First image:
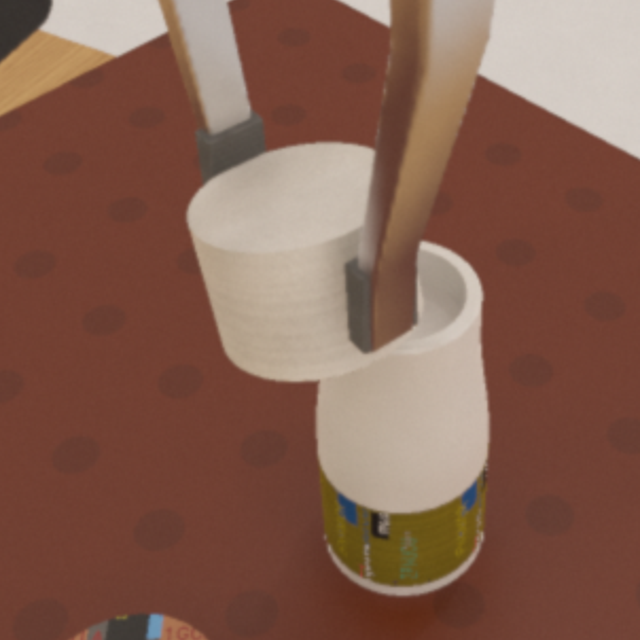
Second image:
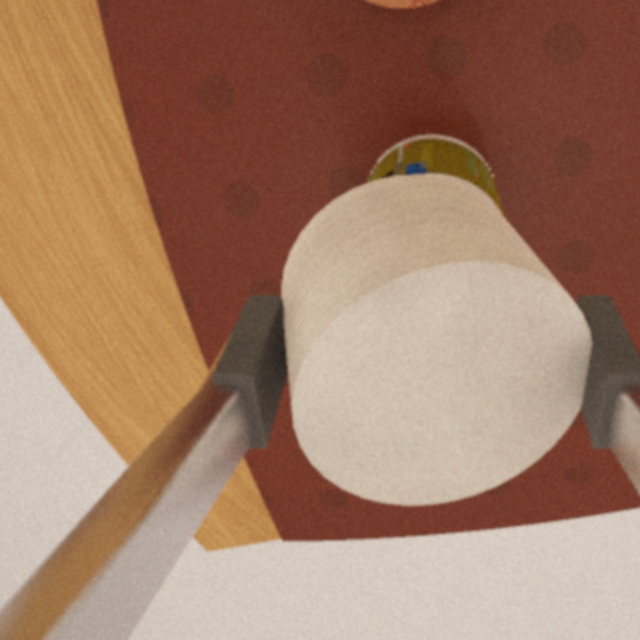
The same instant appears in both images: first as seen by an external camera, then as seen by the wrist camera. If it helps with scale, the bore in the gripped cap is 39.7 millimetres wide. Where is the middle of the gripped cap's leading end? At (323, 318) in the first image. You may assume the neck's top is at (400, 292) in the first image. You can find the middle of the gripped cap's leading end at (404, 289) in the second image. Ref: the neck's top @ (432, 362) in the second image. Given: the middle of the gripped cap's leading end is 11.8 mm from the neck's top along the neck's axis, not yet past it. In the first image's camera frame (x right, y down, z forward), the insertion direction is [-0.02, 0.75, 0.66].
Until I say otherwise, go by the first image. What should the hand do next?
Swing the gripped cap's back end 7.9° to the right and 11.4° nearer to the camera, pivoting on its leading end. Move the gripped cap 17.5 mm to the right and 18.7 mm further from the camera. Then guide it straight on.
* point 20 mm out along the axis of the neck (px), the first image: (399, 228)
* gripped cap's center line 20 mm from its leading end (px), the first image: (304, 239)
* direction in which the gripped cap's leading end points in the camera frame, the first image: [0.13, 0.85, 0.51]
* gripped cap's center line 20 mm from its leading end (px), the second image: (431, 355)
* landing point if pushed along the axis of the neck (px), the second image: (406, 258)
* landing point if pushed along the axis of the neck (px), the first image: (325, 355)
